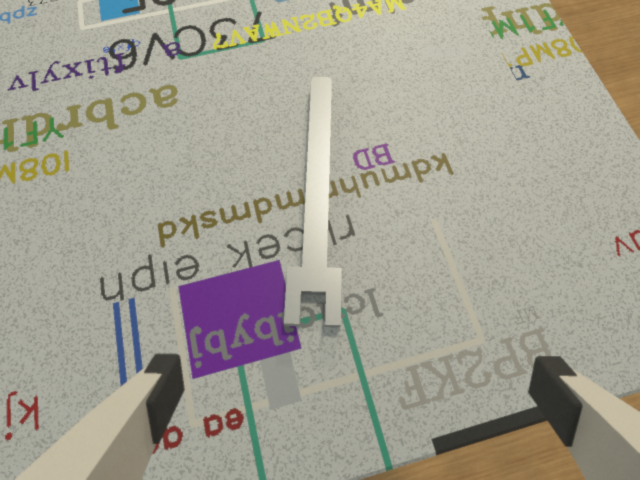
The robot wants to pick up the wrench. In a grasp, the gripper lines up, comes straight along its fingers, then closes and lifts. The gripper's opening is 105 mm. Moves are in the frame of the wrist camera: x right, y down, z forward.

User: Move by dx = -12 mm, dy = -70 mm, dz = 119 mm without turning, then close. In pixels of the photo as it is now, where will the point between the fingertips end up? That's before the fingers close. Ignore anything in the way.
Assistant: (317, 189)

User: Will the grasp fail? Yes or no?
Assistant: No

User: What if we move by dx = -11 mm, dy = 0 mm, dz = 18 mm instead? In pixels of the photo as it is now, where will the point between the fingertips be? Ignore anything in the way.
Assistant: (320, 356)

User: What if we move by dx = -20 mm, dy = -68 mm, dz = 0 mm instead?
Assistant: (289, 147)
